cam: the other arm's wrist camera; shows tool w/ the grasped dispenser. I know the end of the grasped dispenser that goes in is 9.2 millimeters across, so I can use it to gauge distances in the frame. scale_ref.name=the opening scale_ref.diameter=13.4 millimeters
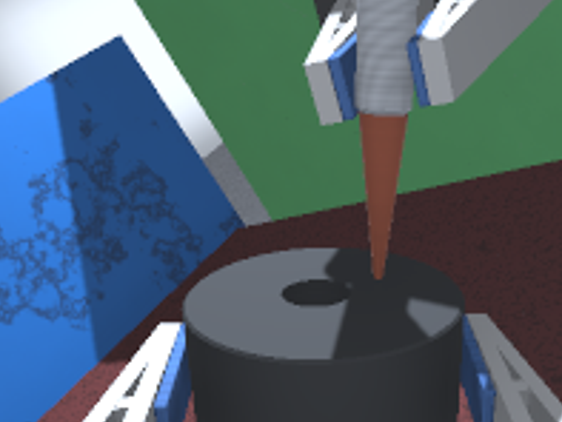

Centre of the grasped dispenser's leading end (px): [378, 277]
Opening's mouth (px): [316, 292]
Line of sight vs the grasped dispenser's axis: 70°
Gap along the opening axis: 1 mm
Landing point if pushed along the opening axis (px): [378, 282]
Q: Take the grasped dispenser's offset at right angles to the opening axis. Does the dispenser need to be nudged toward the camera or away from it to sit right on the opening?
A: Toward it
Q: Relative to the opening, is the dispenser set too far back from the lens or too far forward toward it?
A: Too far back from the lens, 5 mm.
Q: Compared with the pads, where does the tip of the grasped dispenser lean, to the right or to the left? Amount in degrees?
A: 14° left
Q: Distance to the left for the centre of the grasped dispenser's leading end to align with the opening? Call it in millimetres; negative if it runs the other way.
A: 12
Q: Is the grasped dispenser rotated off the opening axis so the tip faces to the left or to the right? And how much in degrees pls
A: 2° left
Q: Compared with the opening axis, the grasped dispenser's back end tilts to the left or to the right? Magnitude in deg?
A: 2° right
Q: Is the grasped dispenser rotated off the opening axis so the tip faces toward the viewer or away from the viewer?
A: Toward
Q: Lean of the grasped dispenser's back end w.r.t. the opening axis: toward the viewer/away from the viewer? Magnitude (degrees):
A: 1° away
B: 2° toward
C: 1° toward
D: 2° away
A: D
